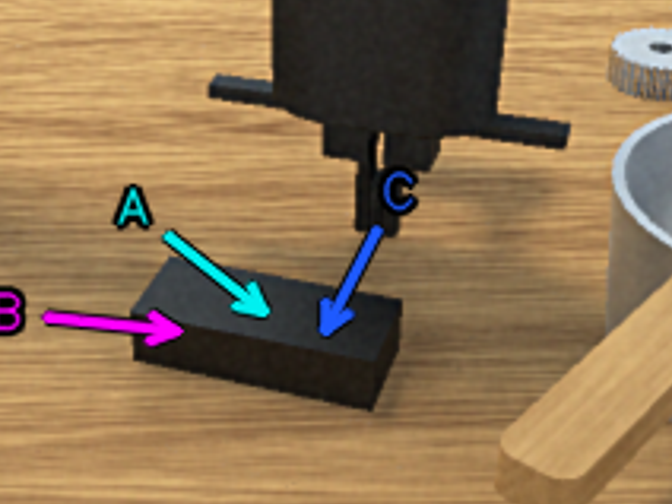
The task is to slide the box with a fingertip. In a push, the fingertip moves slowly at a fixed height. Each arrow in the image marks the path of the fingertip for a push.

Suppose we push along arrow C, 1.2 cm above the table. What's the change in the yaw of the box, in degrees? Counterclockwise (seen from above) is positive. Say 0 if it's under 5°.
-20
